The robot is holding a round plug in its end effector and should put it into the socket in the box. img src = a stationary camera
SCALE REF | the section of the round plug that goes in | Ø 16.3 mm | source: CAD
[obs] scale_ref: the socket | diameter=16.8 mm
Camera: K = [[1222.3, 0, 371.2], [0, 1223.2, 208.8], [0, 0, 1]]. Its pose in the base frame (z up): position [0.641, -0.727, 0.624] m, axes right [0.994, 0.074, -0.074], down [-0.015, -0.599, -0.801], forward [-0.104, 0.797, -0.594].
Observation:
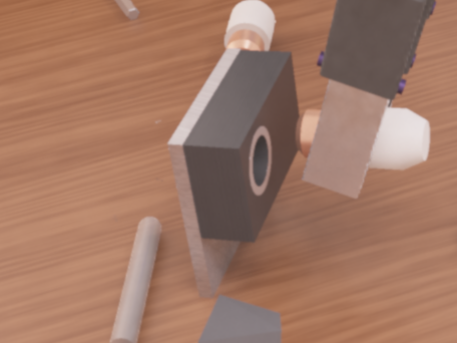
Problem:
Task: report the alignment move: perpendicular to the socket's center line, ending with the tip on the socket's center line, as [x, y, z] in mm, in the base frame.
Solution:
[-2.6, -17.6, 0.4]
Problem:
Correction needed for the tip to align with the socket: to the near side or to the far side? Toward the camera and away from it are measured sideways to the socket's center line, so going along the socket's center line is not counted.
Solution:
Near side
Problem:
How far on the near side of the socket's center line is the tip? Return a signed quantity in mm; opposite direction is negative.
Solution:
-14.8
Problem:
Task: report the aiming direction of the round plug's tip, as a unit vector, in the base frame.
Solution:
[-0.99, 0.14, 0.00]
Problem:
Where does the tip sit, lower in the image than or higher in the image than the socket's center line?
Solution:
Higher
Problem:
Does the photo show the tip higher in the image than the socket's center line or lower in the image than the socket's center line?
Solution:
Higher
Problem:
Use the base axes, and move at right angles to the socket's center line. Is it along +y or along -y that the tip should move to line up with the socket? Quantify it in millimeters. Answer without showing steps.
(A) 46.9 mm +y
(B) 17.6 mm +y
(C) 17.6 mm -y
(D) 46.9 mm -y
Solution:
C
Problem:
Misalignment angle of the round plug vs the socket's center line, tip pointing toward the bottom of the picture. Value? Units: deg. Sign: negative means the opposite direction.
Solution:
0.0
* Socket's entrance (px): [260, 160]
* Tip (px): [300, 133]
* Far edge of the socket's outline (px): [268, 161]
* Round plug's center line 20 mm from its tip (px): [358, 136]
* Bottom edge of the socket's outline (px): [258, 186]
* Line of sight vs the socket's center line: 72.1°
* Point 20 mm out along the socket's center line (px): [320, 164]
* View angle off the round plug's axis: 73.9°
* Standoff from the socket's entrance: 8.6 mm
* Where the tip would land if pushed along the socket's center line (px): [275, 131]
